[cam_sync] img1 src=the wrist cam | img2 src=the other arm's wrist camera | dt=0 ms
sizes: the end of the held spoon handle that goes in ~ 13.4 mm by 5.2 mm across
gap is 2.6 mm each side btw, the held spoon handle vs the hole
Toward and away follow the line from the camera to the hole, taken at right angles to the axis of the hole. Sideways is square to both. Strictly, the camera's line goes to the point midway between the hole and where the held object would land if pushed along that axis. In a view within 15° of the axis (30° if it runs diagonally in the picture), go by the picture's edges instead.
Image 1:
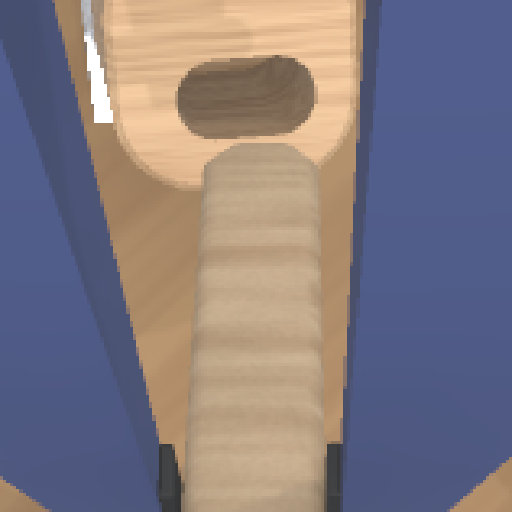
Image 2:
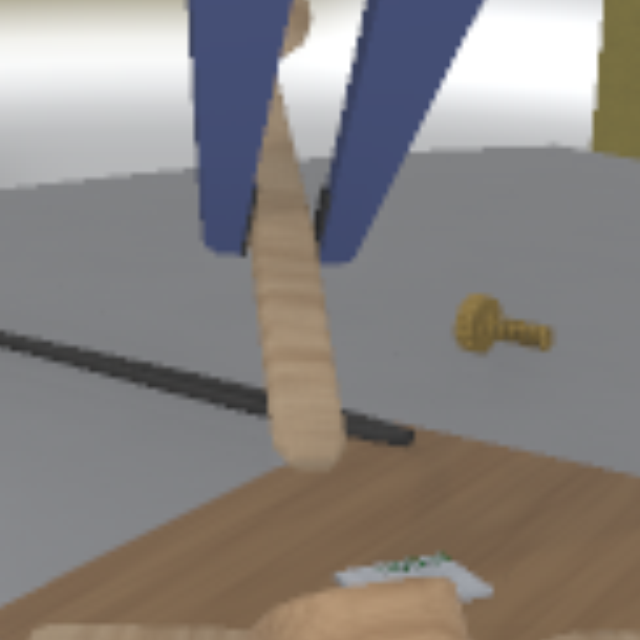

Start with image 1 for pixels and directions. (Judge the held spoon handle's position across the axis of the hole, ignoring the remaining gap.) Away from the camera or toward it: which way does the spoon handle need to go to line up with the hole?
away

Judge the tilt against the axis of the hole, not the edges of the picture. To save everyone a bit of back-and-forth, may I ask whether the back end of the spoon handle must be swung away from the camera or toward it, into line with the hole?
Toward

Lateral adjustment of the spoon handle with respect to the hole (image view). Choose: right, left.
Right

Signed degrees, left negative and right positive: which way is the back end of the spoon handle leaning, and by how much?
-15°

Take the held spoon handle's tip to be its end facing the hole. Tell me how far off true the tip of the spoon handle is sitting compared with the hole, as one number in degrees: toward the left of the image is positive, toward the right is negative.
-15°
